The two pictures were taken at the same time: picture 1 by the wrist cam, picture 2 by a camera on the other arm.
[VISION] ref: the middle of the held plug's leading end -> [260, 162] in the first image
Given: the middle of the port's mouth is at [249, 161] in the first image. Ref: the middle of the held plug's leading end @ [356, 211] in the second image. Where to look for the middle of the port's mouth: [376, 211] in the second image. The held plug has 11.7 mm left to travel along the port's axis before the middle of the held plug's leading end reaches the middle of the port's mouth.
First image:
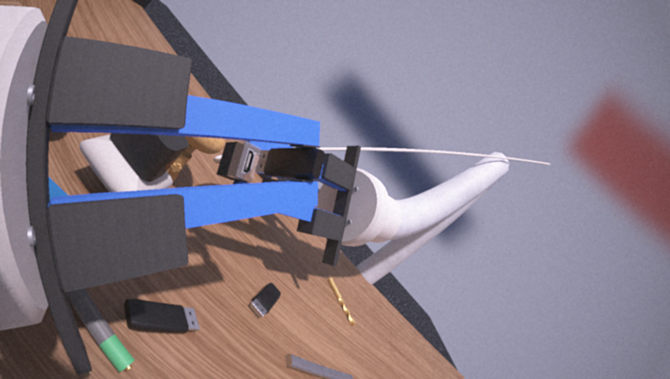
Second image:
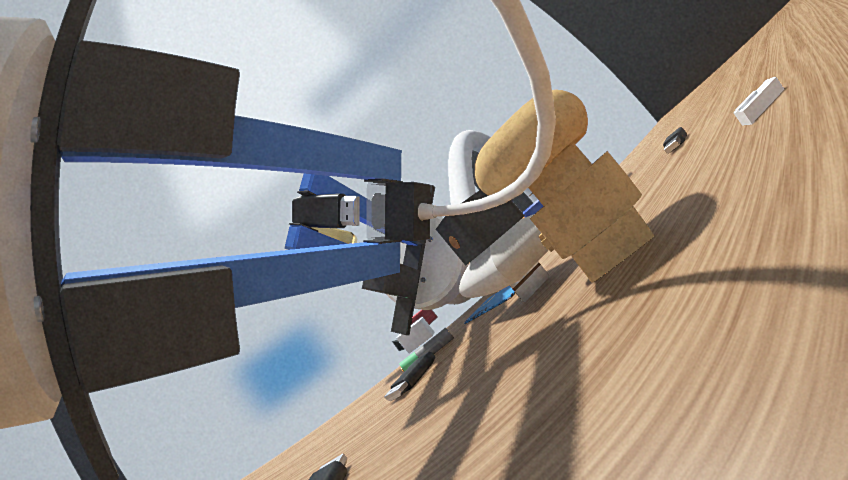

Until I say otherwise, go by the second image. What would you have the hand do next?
It's lined up and straight, so guide it straight in.
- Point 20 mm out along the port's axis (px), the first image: [269, 162]
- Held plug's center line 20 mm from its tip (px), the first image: [283, 162]
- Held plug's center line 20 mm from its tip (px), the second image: [327, 211]
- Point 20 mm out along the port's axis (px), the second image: [344, 210]
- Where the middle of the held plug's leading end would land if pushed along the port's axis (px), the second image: [376, 211]
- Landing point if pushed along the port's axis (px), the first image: [248, 161]
